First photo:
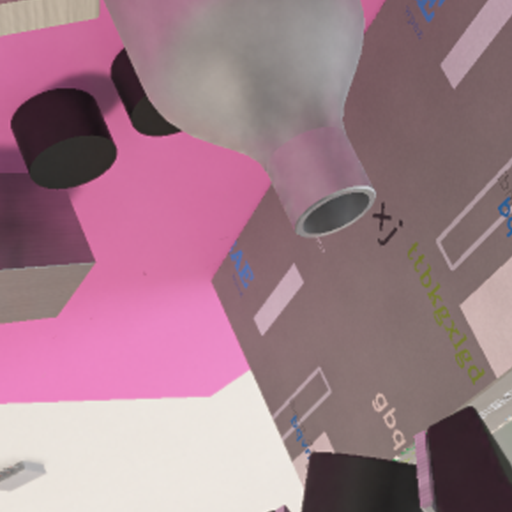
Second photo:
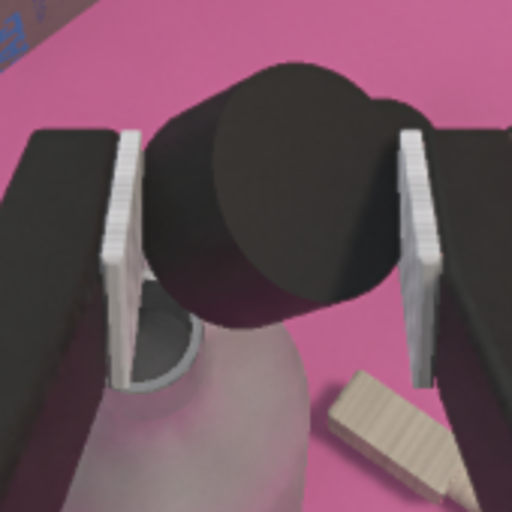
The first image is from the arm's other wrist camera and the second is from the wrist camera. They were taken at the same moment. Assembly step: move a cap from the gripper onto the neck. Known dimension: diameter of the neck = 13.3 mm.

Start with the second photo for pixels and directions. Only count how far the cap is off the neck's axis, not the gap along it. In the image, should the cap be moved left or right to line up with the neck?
Left
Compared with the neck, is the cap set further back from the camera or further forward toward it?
Further forward
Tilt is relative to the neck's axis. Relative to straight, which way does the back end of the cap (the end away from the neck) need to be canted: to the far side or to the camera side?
Far side
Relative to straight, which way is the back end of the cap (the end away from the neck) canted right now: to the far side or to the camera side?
Camera side
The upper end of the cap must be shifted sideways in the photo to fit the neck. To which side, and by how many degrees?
Left, 32°
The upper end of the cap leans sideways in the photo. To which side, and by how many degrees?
Right, 32°
